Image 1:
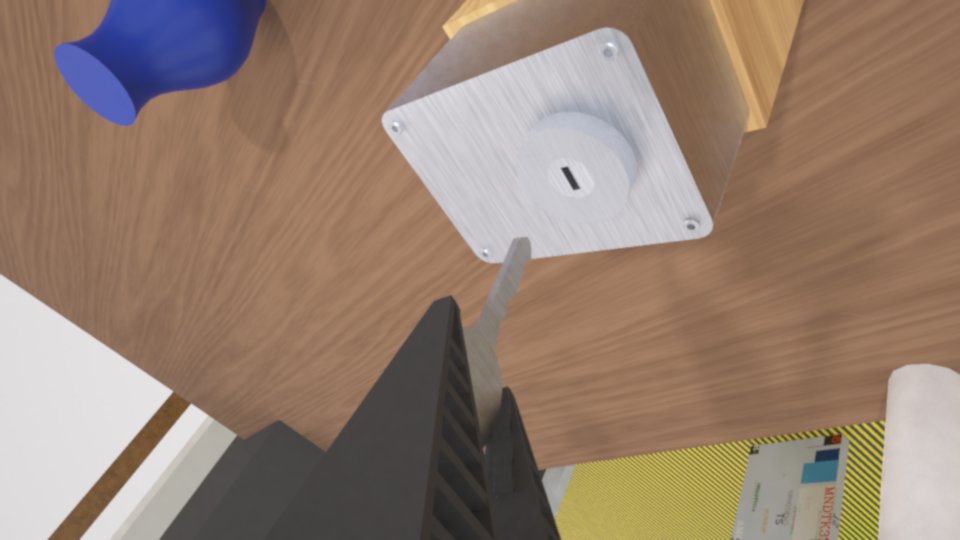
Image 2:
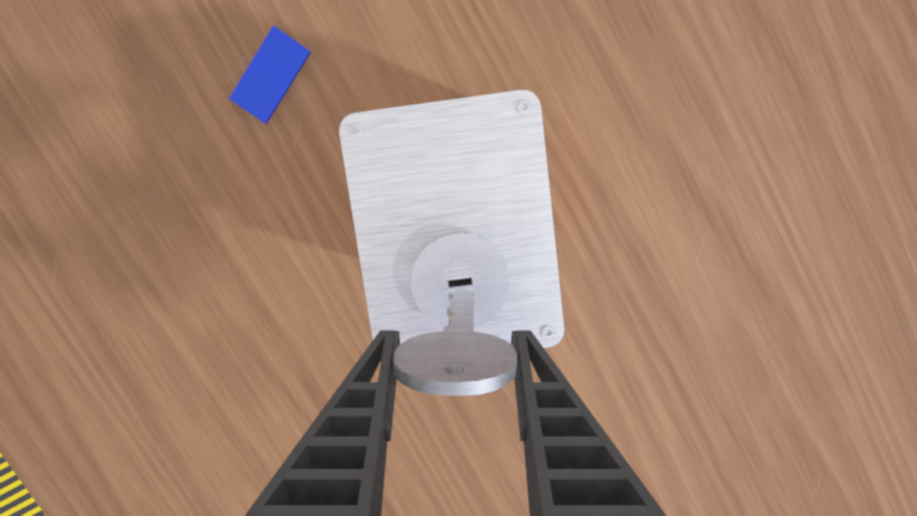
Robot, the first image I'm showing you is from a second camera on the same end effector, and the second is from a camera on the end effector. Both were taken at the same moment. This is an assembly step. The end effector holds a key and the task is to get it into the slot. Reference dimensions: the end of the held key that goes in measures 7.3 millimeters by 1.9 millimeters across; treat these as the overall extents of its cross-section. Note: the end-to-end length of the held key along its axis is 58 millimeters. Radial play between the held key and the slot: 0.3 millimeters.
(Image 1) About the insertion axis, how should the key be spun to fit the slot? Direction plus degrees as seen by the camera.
CCW 7°
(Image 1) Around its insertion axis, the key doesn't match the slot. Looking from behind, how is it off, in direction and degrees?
Clockwise by 7°
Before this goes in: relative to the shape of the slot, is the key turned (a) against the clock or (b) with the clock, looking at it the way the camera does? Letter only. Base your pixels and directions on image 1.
b
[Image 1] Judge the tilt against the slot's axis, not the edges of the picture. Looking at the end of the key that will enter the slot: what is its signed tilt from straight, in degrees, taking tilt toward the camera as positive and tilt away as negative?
-3°
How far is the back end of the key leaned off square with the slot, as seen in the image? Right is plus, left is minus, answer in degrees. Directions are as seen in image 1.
5°
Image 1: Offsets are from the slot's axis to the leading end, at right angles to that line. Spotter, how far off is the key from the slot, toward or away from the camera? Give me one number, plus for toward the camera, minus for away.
-1.2 mm
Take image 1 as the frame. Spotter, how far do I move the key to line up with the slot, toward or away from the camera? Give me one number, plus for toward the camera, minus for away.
+1.2 mm
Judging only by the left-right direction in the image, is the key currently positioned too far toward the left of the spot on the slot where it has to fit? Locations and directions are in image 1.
Yes
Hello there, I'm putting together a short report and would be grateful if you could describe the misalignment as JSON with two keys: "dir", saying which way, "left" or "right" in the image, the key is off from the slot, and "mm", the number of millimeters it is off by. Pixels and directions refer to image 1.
{"dir": "left", "mm": 2.3}
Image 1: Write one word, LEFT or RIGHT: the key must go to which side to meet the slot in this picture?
RIGHT
